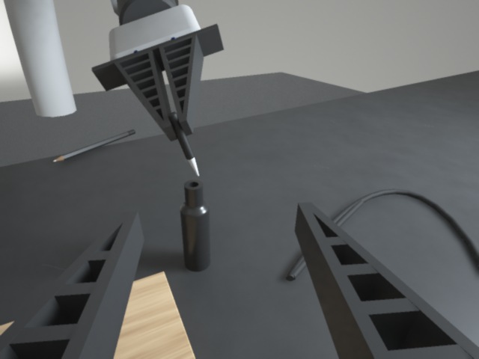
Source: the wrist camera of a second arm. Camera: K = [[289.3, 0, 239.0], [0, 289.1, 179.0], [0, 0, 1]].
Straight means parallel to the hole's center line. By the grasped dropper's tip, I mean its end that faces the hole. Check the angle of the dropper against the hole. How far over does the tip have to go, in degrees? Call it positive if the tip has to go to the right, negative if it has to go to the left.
-19°
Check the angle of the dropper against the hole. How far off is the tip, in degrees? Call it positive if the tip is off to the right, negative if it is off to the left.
+19°
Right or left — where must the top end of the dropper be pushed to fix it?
It must be pushed to the right.
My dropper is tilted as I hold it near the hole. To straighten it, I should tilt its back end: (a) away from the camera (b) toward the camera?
b
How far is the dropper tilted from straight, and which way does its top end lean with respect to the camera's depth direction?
5 degrees, top end away from the camera
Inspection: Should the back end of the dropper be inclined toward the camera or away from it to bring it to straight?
The back end should be inclined 5° toward the camera.
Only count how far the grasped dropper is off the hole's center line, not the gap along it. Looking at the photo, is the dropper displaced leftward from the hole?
No
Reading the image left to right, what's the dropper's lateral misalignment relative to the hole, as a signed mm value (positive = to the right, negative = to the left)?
+3.9 mm
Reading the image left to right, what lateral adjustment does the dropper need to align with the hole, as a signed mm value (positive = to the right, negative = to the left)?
-3.9 mm
